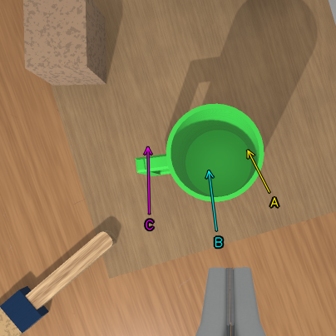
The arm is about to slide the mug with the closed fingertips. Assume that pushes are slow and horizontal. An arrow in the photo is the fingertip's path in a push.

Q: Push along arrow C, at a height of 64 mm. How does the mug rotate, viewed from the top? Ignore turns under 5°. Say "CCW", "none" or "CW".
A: CW
